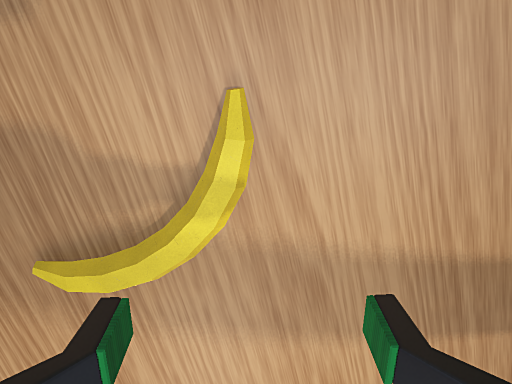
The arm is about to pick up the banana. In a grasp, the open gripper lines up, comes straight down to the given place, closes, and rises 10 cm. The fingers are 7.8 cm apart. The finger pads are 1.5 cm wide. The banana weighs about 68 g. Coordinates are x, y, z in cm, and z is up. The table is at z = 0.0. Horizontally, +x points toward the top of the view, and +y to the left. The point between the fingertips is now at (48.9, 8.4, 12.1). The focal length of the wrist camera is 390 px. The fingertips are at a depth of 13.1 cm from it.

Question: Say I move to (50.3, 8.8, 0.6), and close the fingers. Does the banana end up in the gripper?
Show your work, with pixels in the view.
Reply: Open fingertips: (174, 170) and (305, 169)
Their height above the table: 0.6 cm
Way in: clear.
The fingers overlap it by 1.7 cm from their tips.
Width at the pads: 3.2 cm
Once gripped, the pads press on it about 5° from head-on.
Weight: about 68 g
Center of mass: (166, 229), 5.1 cm horizontally from the middle of where it's gripped
The pads can hold that.
Answer: Yes

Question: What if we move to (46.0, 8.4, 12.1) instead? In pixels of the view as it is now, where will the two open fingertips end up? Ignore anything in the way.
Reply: (140, 381) and (356, 378)

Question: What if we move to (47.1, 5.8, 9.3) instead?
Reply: (216, 306) and (401, 304)

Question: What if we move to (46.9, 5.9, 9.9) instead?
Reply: (213, 319) and (403, 317)
